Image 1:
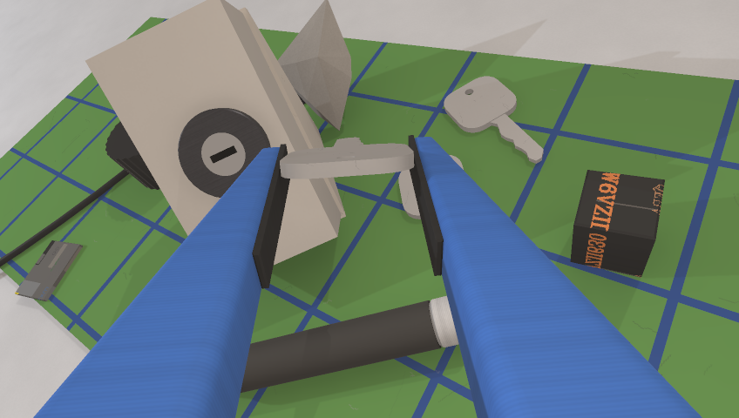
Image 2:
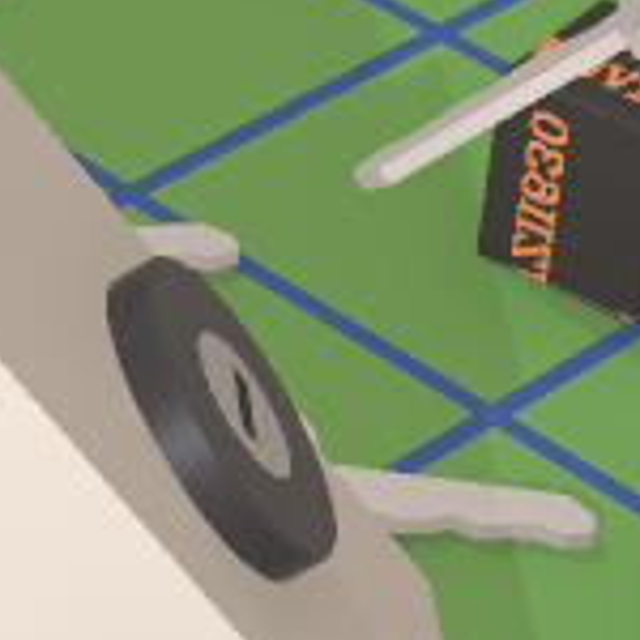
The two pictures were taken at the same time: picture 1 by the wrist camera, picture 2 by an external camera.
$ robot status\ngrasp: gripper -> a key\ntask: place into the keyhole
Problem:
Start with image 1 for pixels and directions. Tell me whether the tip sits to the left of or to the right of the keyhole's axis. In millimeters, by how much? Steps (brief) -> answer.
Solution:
Tip at [351, 140], keyhole at [223, 154]
Gap along the axis ≈ 9.9 mm
Pushed straight in, it lands at [352, 137]
Its miss has a component of 129.5 px to the right
Scale that way ≈ 2.97 px/mm
Offset = 129.5 / 2.97 = 43.6 mm
Answer: 43.6 mm right

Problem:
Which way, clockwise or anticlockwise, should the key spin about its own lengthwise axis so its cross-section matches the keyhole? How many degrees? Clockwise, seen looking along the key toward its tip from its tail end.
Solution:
21° anticlockwise

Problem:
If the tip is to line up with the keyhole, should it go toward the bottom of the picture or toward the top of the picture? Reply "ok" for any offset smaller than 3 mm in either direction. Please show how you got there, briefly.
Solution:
Tip at [351, 140], keyhole at [223, 154]
Gap along the axis ≈ 9.9 mm
Pushed straight in, it lands at [352, 137]
Its miss has a component of 16.2 px toward the top of the picture
Scale that way ≈ 2.97 px/mm
Offset = 16.2 / 2.97 = 5.5 mm
Answer: down
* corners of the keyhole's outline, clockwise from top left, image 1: [209, 156], [233, 145], [237, 152], [213, 163]
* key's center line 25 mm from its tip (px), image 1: [349, 149]
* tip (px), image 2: [360, 179]
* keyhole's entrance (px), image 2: [244, 404]
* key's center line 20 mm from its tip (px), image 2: [539, 75]
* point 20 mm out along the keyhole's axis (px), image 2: [438, 294]
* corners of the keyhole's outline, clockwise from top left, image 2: [231, 364], [247, 382], [257, 446], [242, 427]
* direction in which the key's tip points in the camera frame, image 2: [-0.81, 0.50, 0.30]
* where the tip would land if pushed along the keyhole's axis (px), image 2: [273, 229]
